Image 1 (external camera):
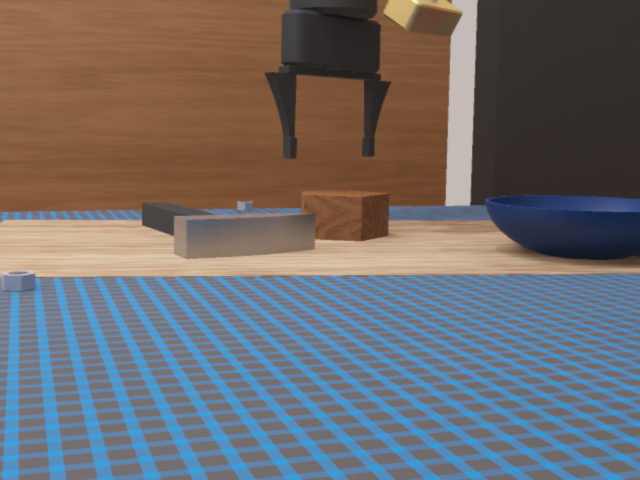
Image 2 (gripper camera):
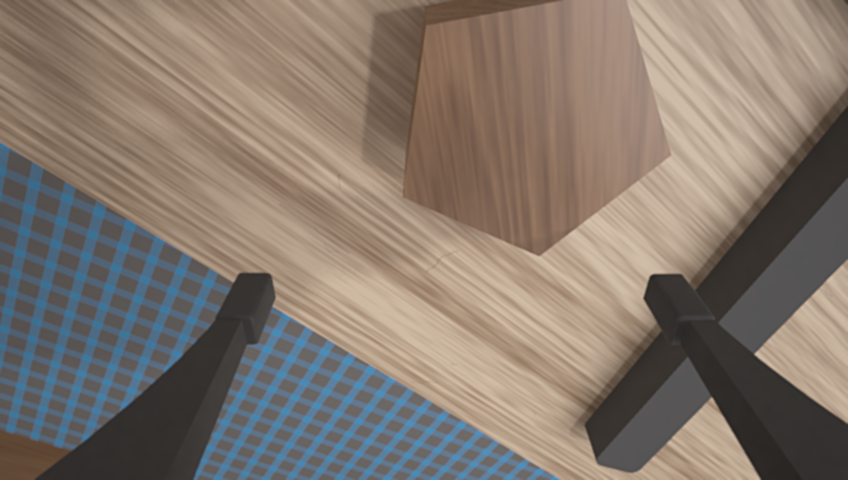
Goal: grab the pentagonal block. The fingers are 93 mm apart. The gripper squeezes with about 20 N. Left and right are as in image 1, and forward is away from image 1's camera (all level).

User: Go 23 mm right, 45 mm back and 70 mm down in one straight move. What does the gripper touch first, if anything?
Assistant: The pentagonal block
